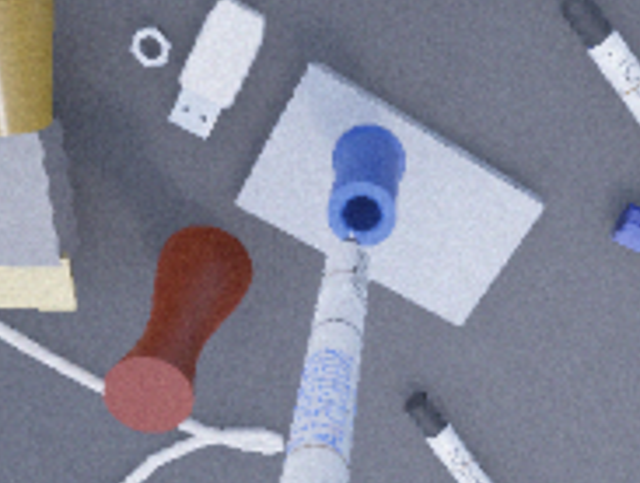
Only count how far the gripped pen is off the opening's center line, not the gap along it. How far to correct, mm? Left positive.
-1.6 mm
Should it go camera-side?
No.
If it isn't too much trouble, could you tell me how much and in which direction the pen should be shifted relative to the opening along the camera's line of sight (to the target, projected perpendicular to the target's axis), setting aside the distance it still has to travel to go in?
5.9 mm away from the camera
